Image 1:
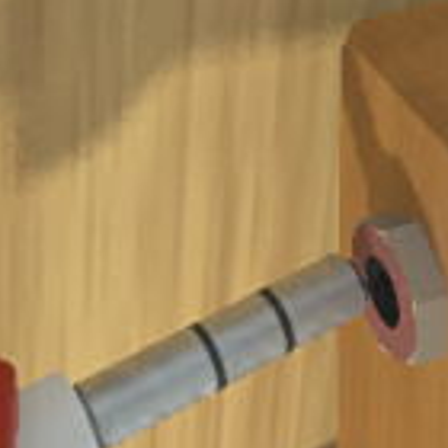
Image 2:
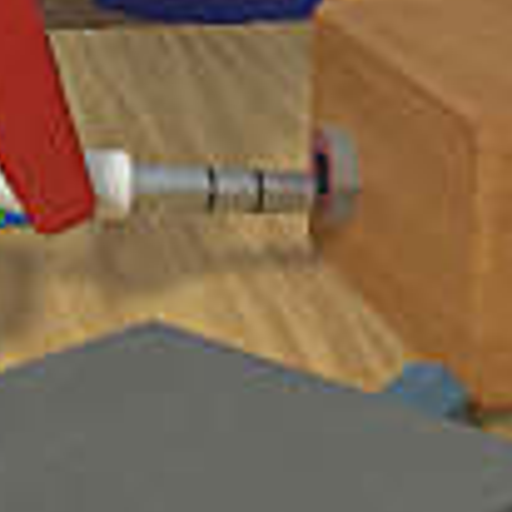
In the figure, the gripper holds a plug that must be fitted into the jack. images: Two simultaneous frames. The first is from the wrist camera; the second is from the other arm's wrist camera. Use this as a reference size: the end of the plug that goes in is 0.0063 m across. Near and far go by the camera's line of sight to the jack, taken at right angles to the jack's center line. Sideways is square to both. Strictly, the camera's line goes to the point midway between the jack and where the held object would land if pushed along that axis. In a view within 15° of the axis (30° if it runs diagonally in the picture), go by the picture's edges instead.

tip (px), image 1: [354, 279]
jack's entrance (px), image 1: [382, 291]
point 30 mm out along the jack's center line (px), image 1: [84, 387]
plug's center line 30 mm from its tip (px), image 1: [78, 423]
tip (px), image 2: [312, 194]
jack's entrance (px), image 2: [322, 173]
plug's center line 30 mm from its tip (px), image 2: [121, 185]
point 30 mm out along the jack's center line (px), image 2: [124, 187]
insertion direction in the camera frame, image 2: [0.97, -0.09, 0.24]
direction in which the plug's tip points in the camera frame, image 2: [0.93, 0.02, 0.36]
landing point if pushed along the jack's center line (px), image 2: [322, 193]
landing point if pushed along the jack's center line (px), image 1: [368, 274]
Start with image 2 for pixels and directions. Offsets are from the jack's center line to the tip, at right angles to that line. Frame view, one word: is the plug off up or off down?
down
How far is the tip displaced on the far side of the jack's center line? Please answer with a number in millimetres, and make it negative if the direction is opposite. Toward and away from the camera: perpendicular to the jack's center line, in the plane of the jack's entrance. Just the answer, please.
+0.6
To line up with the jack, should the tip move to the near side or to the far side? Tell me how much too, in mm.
near side, 0.6 mm
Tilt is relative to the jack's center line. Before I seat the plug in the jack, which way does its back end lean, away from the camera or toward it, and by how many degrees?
Toward the camera, by 7 degrees.
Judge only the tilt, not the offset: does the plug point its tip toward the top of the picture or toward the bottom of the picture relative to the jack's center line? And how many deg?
down, 6°
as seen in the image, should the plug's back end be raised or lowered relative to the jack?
it should be lowered.
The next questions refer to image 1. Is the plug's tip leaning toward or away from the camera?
It's leaning away from the camera.
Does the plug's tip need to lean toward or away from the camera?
It needs to lean toward the camera.
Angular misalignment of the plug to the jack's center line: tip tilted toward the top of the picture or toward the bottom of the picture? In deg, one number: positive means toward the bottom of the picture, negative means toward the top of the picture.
-9
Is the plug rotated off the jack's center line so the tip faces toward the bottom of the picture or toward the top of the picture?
up
